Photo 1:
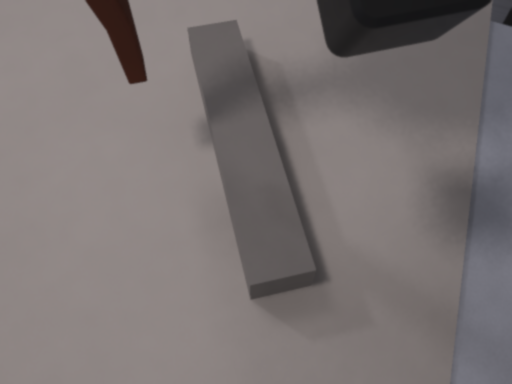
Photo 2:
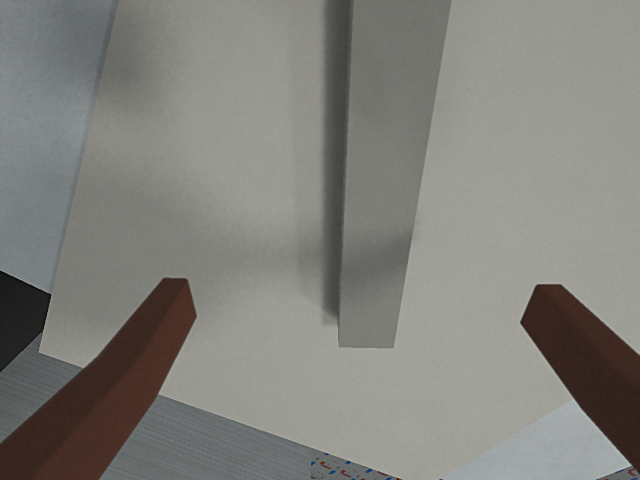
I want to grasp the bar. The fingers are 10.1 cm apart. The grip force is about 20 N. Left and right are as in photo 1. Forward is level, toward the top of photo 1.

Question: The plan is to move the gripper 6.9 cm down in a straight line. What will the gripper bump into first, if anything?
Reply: The table
